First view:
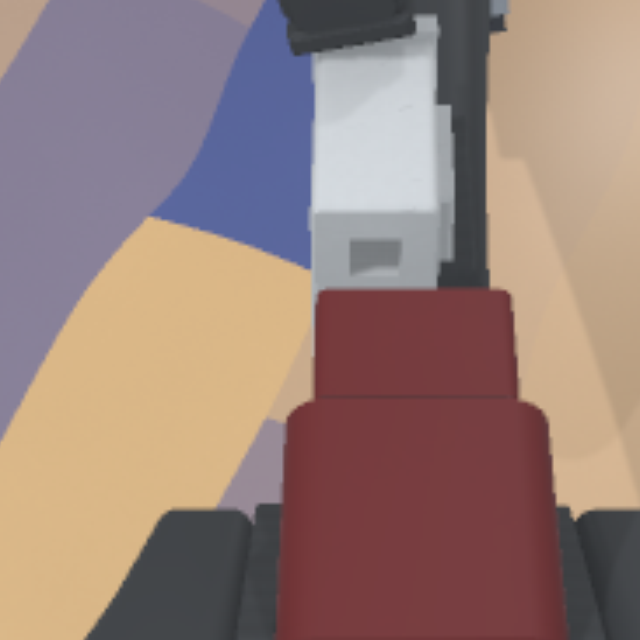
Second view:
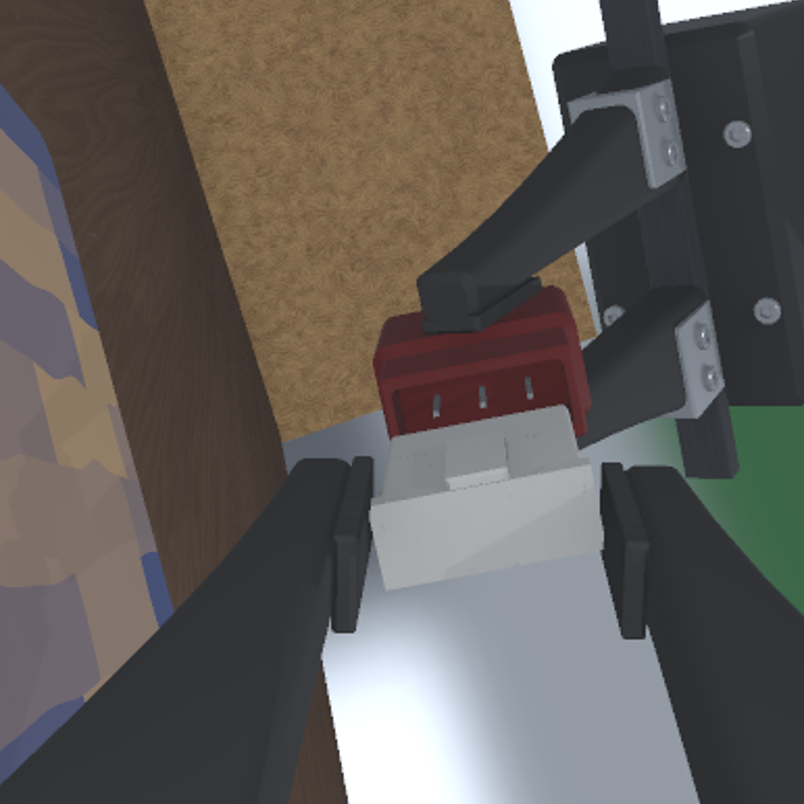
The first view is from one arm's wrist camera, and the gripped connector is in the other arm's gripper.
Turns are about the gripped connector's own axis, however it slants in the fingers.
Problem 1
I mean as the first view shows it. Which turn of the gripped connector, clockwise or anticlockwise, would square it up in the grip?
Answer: anticlockwise
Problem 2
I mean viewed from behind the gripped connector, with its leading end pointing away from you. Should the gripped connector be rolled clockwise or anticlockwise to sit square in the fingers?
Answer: clockwise
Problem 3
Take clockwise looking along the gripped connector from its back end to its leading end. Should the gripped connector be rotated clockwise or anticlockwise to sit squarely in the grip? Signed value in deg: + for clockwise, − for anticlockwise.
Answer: 13
